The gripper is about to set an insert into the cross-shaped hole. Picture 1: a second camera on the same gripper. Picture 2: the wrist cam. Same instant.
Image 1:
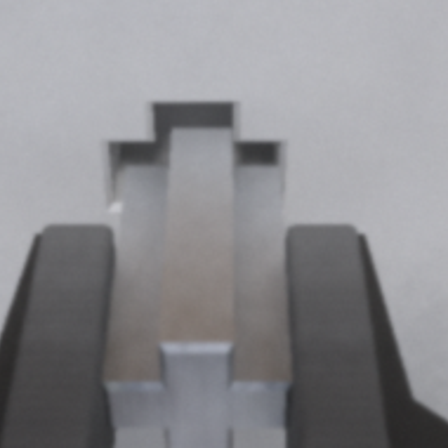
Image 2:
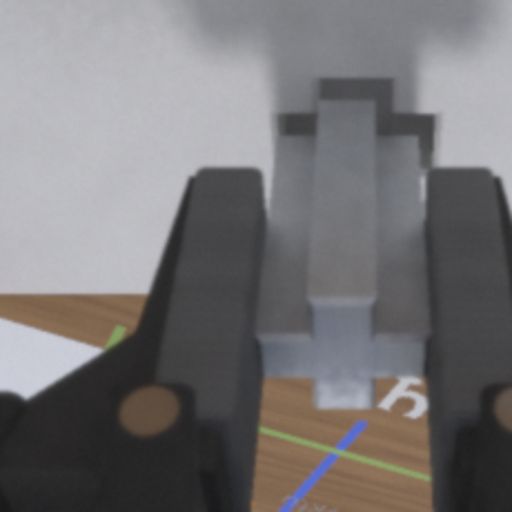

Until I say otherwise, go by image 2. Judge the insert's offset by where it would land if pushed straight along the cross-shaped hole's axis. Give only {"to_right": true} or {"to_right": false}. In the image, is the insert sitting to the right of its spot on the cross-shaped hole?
{"to_right": false}
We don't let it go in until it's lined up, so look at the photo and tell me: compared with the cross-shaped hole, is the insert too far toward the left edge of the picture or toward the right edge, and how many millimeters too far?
Toward the left edge, 1.0 mm
